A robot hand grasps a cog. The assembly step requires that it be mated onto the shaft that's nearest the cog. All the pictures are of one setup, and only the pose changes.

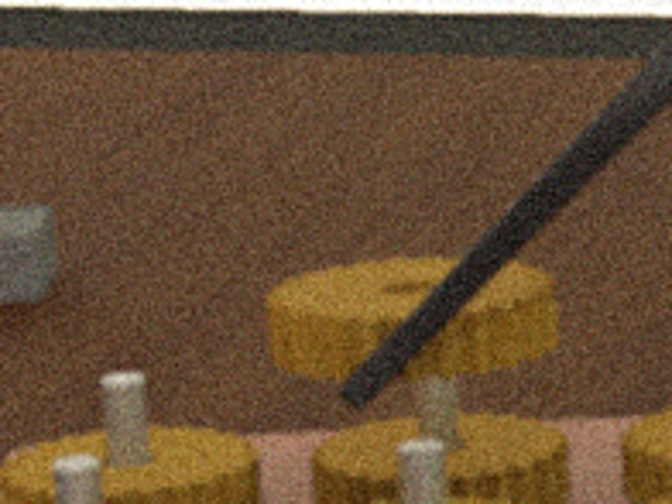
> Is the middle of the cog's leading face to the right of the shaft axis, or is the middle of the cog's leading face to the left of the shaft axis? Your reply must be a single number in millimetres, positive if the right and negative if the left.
0.0
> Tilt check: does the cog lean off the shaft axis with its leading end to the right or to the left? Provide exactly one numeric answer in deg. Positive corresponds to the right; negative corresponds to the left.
0
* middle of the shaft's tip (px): (420, 445)

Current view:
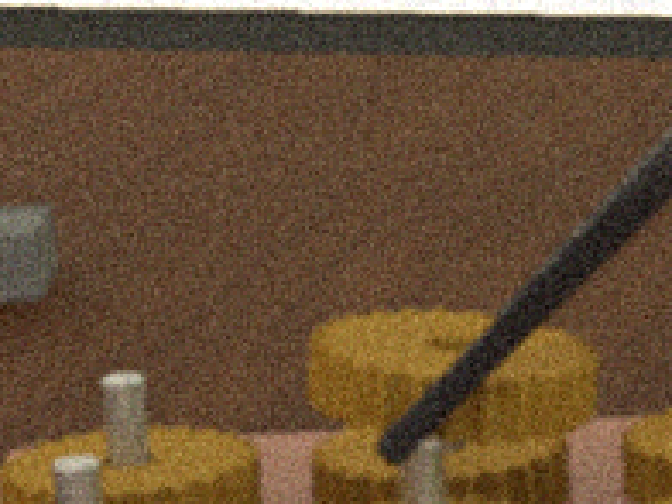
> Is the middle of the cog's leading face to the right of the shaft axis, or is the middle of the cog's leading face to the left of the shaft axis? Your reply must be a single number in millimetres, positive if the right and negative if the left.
6.6
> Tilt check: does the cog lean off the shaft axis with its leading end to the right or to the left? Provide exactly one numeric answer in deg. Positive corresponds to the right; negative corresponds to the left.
-7
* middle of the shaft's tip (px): (420, 445)
